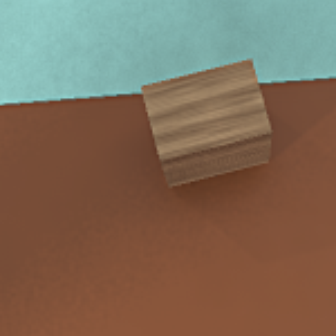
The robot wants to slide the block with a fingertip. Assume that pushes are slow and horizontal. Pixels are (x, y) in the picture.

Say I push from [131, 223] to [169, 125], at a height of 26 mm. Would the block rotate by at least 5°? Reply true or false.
true
